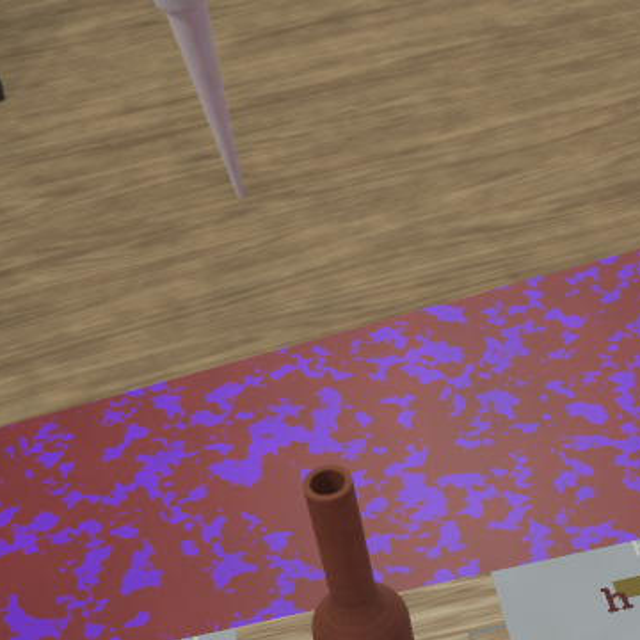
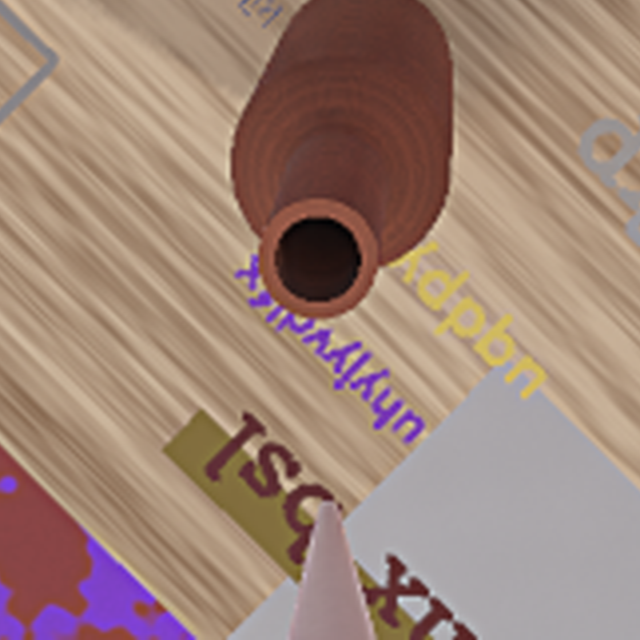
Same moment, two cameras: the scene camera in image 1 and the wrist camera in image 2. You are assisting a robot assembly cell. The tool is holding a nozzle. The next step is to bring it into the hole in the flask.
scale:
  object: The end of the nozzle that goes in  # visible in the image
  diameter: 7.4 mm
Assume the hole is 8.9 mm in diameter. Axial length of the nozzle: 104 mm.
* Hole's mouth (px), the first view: (327, 482)
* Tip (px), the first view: (241, 195)
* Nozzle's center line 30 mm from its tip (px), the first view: (200, 57)
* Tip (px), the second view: (328, 510)
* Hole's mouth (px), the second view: (317, 259)
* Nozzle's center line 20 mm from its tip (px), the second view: (330, 605)
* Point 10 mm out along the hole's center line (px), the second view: (312, 280)
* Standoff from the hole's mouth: 86.0 mm
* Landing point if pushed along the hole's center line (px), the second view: (367, 256)
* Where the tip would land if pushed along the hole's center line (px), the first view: (315, 495)

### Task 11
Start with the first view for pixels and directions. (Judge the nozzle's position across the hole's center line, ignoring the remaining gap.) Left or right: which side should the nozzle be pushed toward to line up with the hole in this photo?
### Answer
right

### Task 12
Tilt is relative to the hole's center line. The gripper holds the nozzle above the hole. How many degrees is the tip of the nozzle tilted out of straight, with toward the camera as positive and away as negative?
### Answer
-2°

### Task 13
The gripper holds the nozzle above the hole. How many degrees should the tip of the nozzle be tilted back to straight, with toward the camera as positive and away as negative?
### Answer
+2°

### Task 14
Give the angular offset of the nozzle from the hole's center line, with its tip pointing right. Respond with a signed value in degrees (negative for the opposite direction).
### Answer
2

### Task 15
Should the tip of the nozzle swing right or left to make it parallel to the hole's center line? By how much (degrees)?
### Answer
Left, 2°

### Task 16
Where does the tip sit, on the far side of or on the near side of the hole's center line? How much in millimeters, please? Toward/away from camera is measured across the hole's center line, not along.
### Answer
Near side, 3.6 mm
